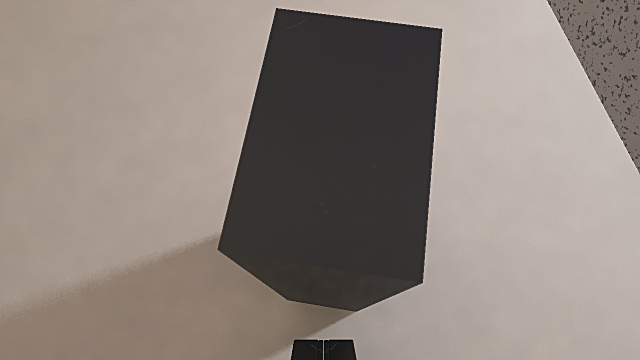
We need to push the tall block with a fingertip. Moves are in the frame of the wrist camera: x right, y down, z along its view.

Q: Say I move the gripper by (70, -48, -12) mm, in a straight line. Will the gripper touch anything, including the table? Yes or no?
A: Yes

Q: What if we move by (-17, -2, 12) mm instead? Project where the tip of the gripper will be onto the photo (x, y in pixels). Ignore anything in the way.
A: (282, 334)

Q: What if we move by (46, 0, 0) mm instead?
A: (441, 351)
